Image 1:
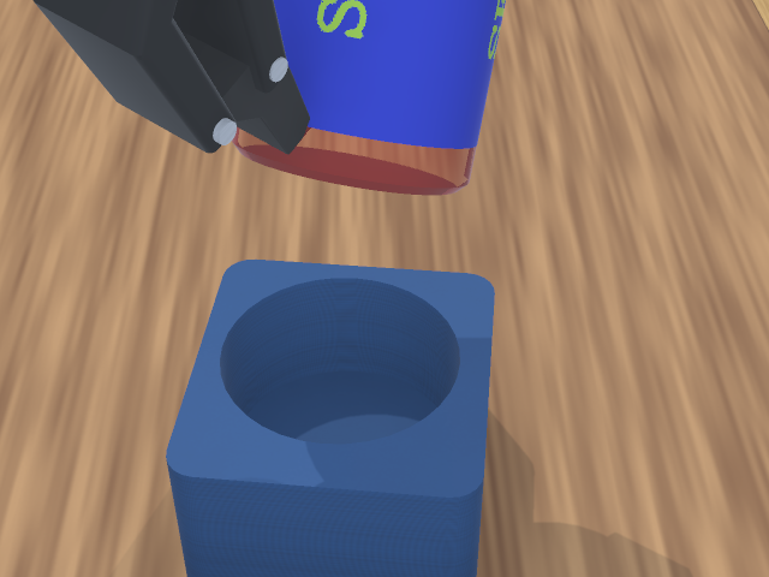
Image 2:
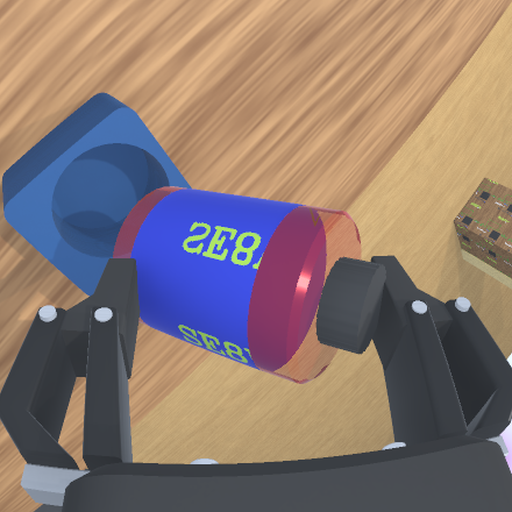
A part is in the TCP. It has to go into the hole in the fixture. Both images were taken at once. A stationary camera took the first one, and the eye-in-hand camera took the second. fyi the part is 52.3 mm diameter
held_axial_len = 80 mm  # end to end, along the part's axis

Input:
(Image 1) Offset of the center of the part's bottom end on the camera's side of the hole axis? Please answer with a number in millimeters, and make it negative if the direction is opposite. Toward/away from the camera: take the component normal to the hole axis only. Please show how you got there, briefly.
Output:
Image 1: leading end at [349, 168], hole at [340, 354]
Image 2: leading end at [161, 255], hole at [112, 203]
Let g be the gap along the axis, d the offset away from image 1's camera, and s the offset to the right in image 1
s ≈ 3.5 mm
In image 1 it looks 40.3 mm out along the axis: 0.73 g + 0.69 d - 0.01 s = 40.3
In image 2 it looks 4.1 mm across the axis (right is positive): 0.96 d + 0.27 s = 4.1
Solving: g = 52.1 mm, d = 3.3 mm
Answer: -3.3

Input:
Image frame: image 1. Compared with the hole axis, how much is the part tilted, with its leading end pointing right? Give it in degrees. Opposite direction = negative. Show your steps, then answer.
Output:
Leading end at [349, 168]
30 mm back along its center line: [374, 30]
If it were straight, that would be at [346, 45]
The difference has a component of 29.2 px right
At about 4.83 px/mm, that's 29.2 / 4.83 = 6.0 mm
Its back end leans asin(6.0 / 30) = 12° that way, so its leading end points left
Answer: -12

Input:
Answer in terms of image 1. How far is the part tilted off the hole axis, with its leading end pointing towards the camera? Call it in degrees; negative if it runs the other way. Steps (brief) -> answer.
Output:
If it were straight, the part would be seen about 55° from end-on
It's seen about 82° from end-on
Its back end leans 82 - 55 = 27° farther from the camera, so its leading end points closer to the camera
Answer: 27
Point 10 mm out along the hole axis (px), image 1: [339, 324]
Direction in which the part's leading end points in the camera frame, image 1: [-0.18, 0.96, 0.23]
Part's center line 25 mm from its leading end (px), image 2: [215, 270]
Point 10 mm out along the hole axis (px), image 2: [118, 211]
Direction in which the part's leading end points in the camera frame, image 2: [-0.78, -0.14, 0.61]
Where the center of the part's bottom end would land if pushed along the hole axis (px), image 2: [122, 202]
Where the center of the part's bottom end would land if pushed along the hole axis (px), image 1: [354, 345]

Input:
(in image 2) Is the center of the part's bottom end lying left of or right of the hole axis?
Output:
Right

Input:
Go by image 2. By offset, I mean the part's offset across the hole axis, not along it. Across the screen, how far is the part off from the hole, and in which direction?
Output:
4.8 mm to the right
